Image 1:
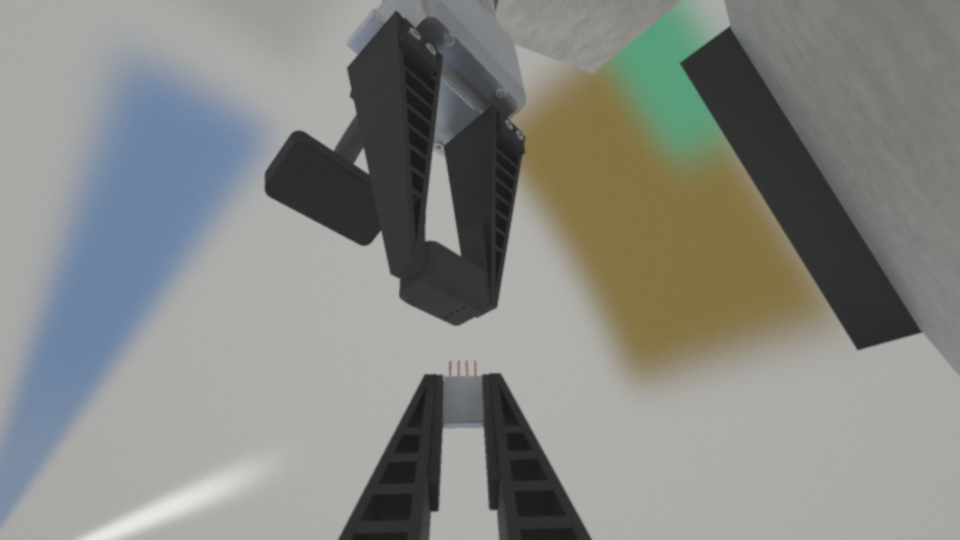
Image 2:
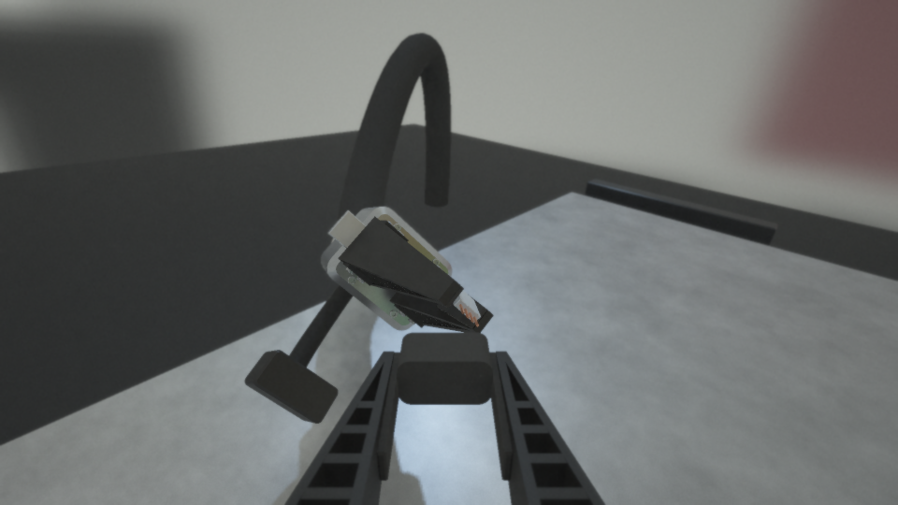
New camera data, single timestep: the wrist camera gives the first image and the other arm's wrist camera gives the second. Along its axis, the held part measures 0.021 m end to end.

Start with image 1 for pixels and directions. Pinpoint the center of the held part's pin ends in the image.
(462, 361)

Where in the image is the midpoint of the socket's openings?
(454, 312)

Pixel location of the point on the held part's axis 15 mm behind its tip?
(463, 406)

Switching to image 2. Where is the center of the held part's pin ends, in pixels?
(470, 319)

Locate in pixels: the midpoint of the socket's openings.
(459, 349)

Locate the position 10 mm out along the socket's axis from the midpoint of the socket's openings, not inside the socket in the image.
(458, 331)

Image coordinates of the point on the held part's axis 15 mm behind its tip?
(463, 300)

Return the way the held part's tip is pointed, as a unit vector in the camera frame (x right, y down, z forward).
[0.12, 0.35, -0.93]

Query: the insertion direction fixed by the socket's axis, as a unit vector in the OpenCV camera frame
[0.00, 0.42, -0.91]

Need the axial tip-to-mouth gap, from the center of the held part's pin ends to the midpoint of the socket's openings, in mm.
14.8

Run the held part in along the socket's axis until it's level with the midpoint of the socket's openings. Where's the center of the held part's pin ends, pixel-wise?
(473, 345)

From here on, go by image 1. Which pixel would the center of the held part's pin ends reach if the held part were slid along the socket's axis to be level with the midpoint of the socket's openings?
(461, 319)

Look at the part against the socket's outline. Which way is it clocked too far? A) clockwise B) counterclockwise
A

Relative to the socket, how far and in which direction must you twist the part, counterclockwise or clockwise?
Twist it 44° counterclockwise.

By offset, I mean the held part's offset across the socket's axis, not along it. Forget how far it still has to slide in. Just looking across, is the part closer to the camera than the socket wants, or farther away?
farther away

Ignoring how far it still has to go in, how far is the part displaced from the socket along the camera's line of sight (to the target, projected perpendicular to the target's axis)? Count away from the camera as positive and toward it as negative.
+4.4 mm

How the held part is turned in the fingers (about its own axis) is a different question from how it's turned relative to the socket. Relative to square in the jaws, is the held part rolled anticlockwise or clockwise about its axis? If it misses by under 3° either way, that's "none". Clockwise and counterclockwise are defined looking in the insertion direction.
none

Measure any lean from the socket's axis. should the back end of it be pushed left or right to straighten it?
right

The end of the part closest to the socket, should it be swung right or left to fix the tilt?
It should be swung left.

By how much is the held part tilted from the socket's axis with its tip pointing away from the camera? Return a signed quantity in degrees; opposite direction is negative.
+8

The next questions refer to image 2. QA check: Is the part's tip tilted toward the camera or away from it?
The tip is tilted 4° toward the camera.
